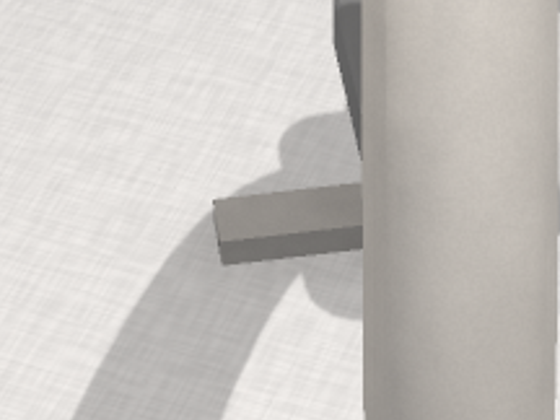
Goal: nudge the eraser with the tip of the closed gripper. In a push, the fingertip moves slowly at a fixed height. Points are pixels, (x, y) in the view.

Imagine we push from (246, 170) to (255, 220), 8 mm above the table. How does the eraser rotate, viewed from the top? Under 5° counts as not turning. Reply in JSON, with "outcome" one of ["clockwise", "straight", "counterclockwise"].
{"outcome": "counterclockwise"}
